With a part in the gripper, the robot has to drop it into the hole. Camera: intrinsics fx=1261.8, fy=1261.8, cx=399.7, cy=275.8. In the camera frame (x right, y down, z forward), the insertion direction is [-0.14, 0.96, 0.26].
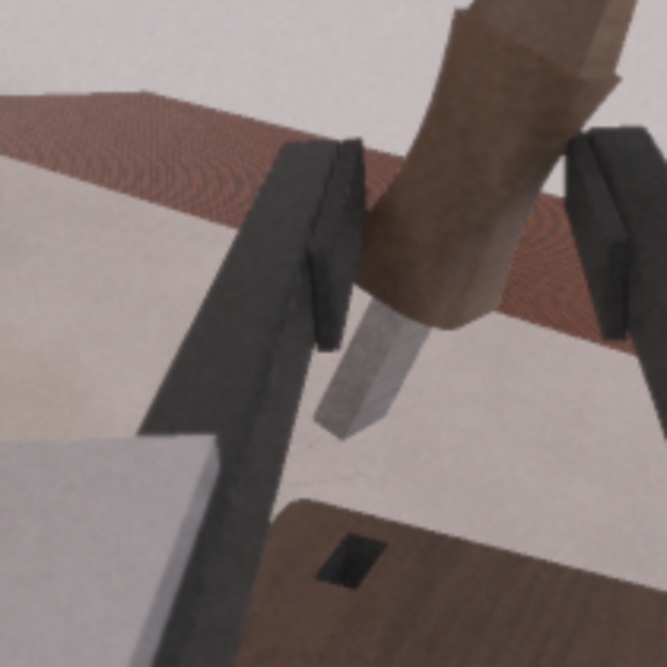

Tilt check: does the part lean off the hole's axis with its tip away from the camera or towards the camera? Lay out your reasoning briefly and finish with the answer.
If it were straight, the part would be seen about 68° from end-on
It's seen about 64° from end-on
Its rear end leans 68 - 64 = 4° towards the camera, so its tip points away from the camera
Answer: away
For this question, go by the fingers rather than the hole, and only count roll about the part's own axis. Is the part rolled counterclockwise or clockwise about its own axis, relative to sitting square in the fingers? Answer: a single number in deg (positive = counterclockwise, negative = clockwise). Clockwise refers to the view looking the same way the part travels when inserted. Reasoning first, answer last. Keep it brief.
Across its tip, its midline runs from (334, 408) to (363, 429)
Square in the fingers, that would run from (331, 411) to (365, 426)
So it's rolled about 24° clockwise
Answer: -24
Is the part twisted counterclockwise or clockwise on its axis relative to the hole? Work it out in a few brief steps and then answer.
Across its tip, its midline runs from (334, 408) to (363, 429)
Matched to the hole, that would run from (332, 409) to (364, 428)
So it's rolled about 9° clockwise
Answer: clockwise
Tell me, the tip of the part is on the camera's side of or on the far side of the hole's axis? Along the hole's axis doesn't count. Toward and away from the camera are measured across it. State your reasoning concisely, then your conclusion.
Tip at (348, 419), hole at (352, 560)
Gap along the axis ≈ 10.4 mm
Pushed straight in, it lands at (338, 496)
Its miss has a component of 60.7 px away from the camera
Scale that way ≈ 3.85 px/mm
Offset = 60.7 / 3.85 = 15.8 mm
Answer: far side
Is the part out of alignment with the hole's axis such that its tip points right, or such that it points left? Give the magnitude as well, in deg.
left, 18°
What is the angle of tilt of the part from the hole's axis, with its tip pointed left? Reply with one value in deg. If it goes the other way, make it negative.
18
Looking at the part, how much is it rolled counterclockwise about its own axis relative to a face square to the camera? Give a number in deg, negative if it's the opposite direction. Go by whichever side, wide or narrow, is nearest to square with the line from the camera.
-16
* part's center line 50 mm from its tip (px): (538, 51)
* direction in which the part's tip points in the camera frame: [-0.43, 0.84, 0.32]
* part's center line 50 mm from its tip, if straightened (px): (404, 6)
